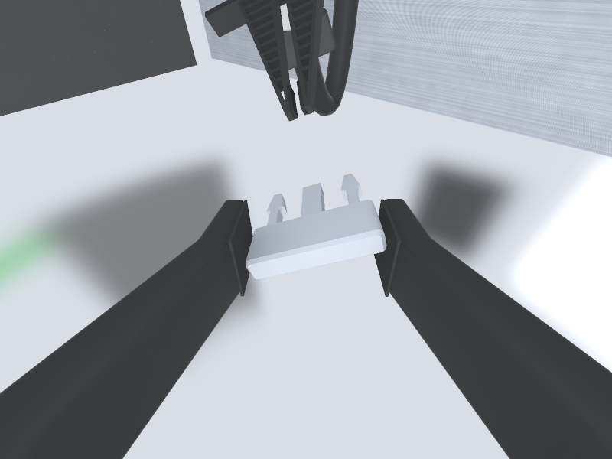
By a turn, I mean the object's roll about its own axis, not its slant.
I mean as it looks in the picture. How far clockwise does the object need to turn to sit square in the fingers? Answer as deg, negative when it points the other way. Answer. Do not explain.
+17

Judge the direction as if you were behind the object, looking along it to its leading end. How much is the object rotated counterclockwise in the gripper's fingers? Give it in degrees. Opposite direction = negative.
+17
